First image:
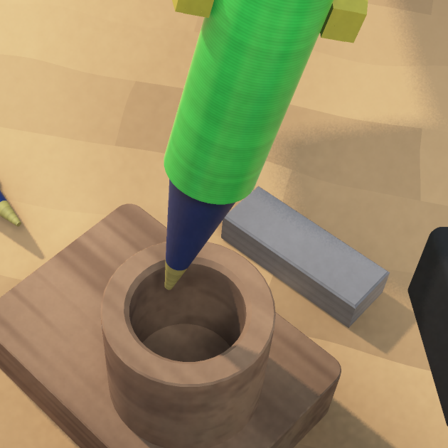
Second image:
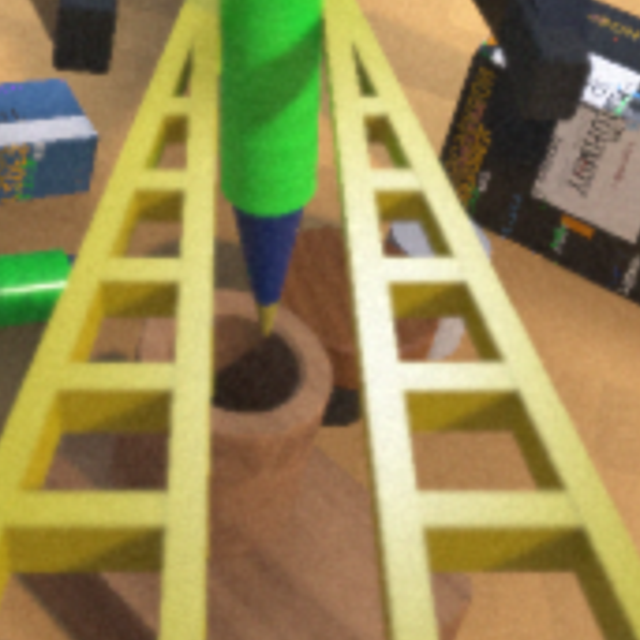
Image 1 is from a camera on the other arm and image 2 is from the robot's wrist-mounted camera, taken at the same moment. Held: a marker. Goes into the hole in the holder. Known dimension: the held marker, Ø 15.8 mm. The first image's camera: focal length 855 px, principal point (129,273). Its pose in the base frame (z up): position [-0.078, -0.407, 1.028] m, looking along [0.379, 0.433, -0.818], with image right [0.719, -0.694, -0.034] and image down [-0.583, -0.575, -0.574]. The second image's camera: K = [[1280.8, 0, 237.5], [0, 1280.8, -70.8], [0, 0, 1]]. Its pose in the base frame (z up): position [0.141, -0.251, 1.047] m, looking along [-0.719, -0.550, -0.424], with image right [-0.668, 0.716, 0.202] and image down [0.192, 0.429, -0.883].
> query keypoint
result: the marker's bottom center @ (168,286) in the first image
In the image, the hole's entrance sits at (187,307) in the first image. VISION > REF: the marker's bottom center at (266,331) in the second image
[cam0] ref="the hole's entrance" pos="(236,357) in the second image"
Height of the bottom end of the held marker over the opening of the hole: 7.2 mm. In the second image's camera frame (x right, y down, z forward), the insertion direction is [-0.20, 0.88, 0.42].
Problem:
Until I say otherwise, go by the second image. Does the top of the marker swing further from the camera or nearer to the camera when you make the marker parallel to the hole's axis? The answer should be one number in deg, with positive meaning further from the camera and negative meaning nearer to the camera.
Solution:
5
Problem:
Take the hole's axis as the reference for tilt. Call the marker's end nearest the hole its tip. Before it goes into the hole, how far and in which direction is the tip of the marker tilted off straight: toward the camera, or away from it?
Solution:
5° away from the camera
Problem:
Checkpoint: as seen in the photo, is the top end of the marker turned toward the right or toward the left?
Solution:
left
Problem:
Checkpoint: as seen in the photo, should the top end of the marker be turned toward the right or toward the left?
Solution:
right
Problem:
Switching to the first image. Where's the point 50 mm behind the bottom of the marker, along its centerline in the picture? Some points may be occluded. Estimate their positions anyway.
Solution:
(237,91)
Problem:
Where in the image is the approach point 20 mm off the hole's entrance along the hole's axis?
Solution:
(190,248)
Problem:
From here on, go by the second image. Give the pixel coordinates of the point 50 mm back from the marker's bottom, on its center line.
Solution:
(269,100)
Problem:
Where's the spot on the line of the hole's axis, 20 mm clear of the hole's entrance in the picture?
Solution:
(259,271)
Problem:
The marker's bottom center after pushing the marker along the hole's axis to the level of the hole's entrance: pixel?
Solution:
(257,361)
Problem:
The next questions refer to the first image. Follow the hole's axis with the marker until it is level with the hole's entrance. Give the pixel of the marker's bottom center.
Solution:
(168,306)
